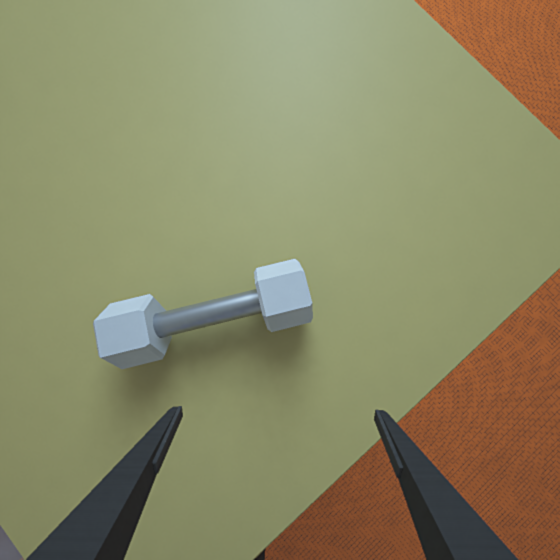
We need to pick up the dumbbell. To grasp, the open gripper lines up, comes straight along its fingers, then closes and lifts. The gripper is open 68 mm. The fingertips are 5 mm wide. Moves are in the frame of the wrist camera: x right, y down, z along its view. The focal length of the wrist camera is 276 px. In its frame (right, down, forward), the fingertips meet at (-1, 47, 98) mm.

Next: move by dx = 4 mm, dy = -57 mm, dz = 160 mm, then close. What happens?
It slips out as the fingers close.

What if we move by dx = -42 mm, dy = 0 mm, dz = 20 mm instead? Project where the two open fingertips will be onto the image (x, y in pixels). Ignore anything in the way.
(100, 388) and (259, 391)

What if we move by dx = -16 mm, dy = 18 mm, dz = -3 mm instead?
(133, 466) and (329, 470)
